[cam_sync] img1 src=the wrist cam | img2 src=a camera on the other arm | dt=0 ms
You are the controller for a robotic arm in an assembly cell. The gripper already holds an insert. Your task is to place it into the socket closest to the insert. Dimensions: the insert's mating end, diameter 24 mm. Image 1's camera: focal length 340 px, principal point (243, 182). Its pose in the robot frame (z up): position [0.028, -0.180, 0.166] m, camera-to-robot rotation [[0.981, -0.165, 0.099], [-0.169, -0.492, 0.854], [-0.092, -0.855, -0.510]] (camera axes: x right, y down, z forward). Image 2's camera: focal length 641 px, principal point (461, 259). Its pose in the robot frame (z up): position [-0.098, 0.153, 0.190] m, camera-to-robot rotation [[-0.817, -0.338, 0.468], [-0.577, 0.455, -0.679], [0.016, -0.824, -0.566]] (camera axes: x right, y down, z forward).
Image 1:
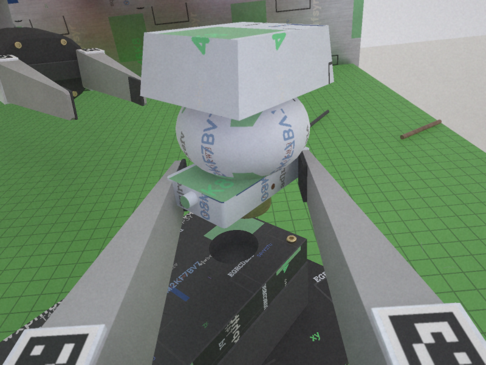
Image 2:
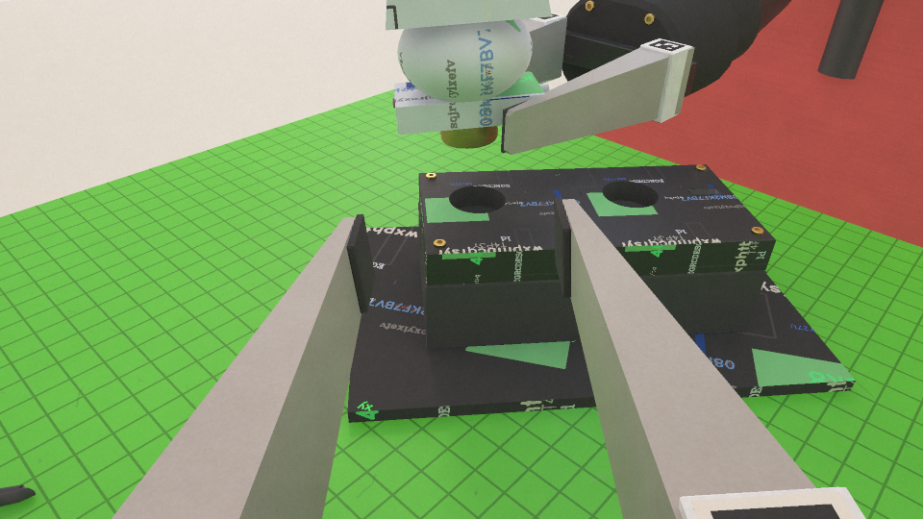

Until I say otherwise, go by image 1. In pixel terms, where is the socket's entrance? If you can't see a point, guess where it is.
(233, 245)

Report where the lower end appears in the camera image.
(244, 204)

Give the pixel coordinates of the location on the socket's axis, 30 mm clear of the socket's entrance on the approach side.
(226, 194)

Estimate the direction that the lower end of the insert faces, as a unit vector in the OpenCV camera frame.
[0.02, 0.87, 0.48]

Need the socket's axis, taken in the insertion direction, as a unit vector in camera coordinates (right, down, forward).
[0.09, 0.86, 0.51]

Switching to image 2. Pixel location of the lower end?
(469, 137)

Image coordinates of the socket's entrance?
(477, 199)

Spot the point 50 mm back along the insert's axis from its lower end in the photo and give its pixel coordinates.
(462, 13)

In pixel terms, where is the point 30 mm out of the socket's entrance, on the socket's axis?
(479, 134)

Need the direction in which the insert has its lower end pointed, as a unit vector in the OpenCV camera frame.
[0.06, 0.84, 0.54]

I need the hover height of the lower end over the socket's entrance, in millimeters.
25.5 mm

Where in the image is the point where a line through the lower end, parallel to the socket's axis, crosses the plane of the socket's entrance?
(468, 191)

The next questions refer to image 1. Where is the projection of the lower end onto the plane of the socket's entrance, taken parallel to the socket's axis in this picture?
(249, 247)

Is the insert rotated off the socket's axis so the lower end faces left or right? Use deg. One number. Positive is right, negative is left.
-4.3

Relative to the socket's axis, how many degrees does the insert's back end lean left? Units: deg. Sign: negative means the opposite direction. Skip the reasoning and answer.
-4.3

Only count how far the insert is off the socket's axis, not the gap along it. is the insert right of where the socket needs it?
yes

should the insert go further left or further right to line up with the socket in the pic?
further left

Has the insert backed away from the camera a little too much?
No

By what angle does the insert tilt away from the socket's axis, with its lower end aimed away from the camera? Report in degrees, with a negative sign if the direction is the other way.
-1.5
